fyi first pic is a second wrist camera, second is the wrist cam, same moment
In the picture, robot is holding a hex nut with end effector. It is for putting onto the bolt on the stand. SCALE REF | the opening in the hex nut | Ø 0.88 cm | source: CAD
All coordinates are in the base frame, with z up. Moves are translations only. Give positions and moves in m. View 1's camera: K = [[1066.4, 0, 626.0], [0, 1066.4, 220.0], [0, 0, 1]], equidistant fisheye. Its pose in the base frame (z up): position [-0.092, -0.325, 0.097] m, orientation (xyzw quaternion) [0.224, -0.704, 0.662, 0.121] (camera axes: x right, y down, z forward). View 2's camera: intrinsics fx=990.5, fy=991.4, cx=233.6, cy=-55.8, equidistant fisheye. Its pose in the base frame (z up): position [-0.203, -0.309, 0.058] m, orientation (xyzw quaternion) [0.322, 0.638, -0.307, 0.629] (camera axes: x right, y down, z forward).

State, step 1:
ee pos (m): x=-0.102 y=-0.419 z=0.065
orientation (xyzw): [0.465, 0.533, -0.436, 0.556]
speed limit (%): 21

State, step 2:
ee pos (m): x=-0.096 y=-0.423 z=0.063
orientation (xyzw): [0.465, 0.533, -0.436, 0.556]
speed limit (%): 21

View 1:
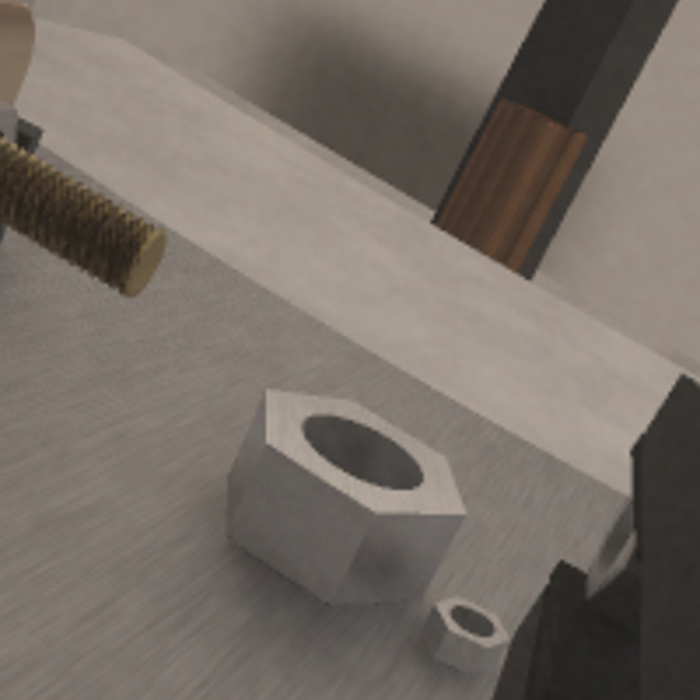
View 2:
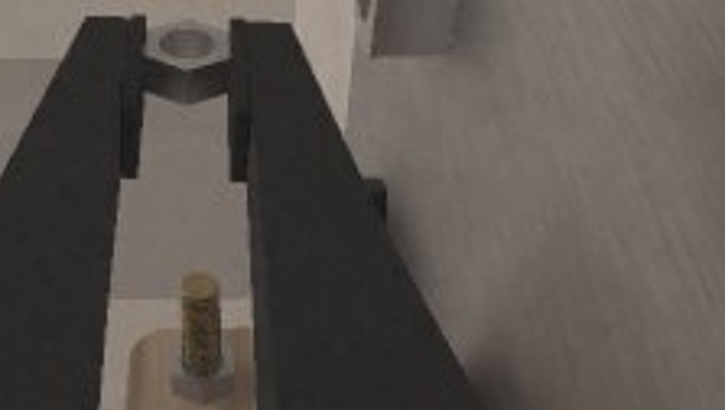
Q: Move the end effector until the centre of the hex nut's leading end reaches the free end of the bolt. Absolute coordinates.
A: x=-0.043 y=-0.420 z=0.062
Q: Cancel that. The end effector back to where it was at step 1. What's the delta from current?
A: x=-0.006 y=0.004 z=0.002
